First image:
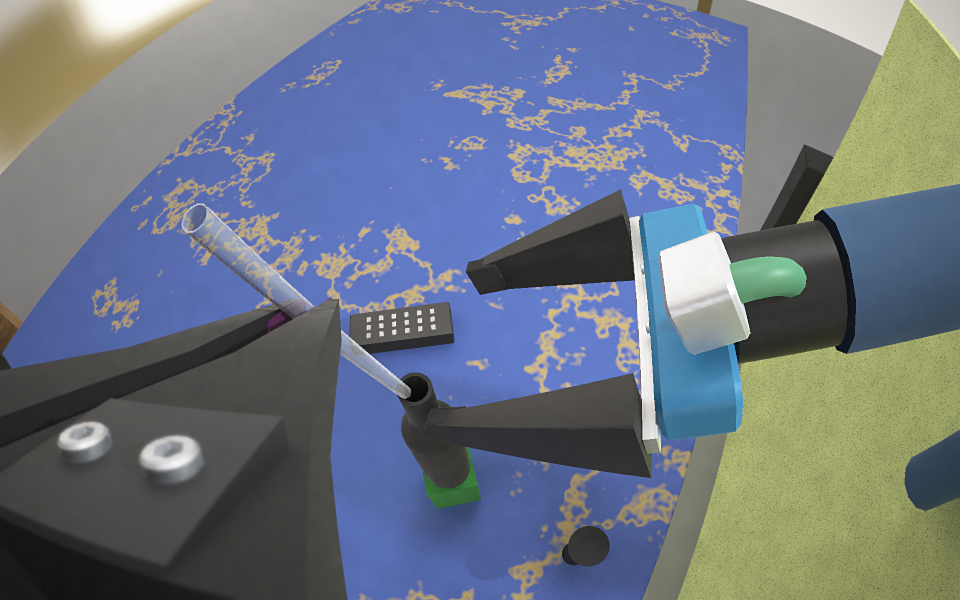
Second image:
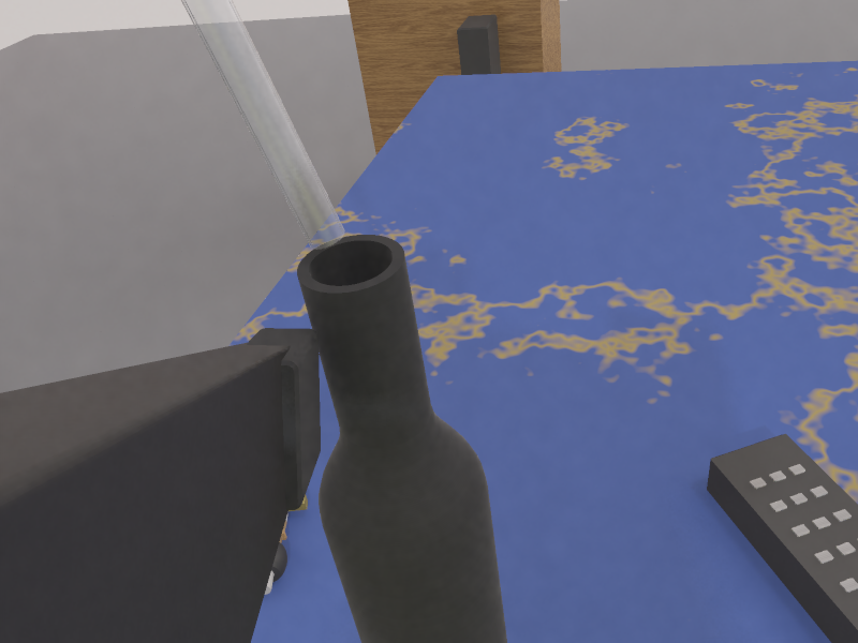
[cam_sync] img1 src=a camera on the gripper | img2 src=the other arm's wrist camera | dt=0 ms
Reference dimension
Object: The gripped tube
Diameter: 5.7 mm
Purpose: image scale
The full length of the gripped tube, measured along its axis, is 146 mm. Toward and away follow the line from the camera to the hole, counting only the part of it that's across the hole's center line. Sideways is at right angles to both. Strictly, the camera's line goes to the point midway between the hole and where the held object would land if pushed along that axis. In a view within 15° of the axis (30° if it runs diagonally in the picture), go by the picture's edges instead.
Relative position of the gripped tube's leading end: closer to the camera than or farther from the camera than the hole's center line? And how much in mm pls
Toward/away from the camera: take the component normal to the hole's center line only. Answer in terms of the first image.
Closer, 0.9 mm
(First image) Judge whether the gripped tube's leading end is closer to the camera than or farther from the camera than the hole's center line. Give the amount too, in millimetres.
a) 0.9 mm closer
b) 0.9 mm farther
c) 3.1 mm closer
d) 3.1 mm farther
a
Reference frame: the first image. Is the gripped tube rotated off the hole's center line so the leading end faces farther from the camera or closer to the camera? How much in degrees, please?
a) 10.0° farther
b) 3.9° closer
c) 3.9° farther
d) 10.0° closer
a
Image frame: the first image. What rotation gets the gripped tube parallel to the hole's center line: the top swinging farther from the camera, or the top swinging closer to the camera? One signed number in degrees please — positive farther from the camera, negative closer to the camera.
10.0
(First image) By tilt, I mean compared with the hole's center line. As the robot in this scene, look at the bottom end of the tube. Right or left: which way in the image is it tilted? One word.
right
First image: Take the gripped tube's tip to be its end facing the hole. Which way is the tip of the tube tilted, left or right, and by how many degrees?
Right, 8.2 degrees
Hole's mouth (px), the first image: [414, 388]
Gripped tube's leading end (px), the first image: [404, 392]
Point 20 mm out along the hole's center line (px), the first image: [406, 369]
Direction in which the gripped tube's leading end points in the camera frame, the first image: [0.10, 0.37, 0.93]
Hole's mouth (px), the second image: [350, 262]
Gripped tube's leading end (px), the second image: [327, 238]
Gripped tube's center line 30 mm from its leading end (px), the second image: [229, 45]
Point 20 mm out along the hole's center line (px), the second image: [321, 134]
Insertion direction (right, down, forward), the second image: [0.13, 0.80, 0.58]
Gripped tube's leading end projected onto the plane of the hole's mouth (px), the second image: [331, 254]
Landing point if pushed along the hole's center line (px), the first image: [405, 394]
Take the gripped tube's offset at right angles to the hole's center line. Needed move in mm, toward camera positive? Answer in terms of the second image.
3.7 mm
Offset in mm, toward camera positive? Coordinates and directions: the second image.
-3.7 mm
